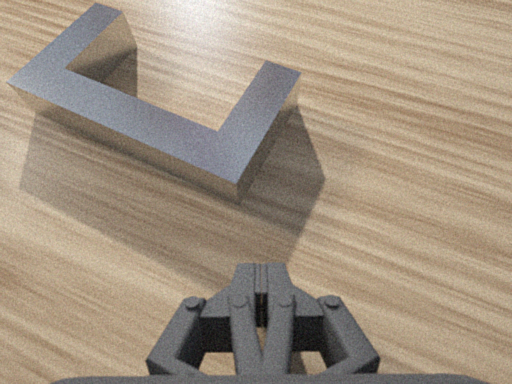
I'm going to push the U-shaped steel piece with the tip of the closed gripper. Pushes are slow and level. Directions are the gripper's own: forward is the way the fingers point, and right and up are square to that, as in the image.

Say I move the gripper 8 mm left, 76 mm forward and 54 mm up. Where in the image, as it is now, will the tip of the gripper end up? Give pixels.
(244, 101)

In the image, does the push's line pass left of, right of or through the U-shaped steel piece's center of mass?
Right of it

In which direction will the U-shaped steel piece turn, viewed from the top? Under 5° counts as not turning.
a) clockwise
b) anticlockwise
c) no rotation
b
